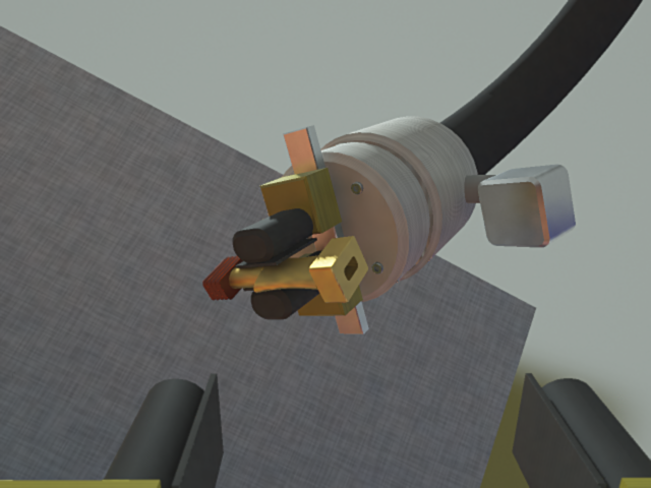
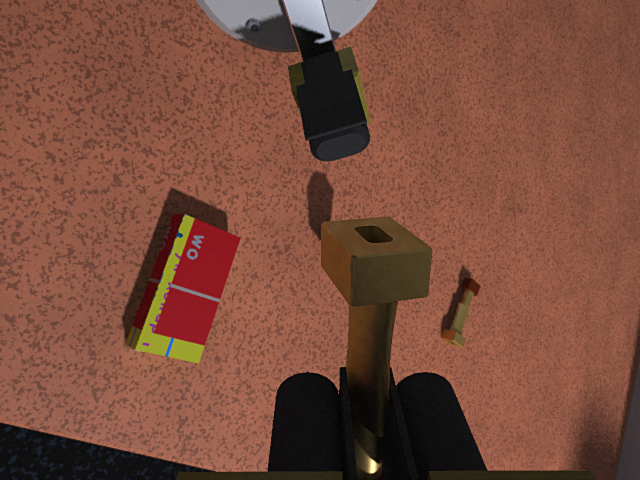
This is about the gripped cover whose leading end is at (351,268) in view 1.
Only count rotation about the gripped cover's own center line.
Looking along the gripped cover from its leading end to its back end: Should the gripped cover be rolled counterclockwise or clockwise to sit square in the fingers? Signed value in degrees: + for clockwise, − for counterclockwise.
+15
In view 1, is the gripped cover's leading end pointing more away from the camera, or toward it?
Toward
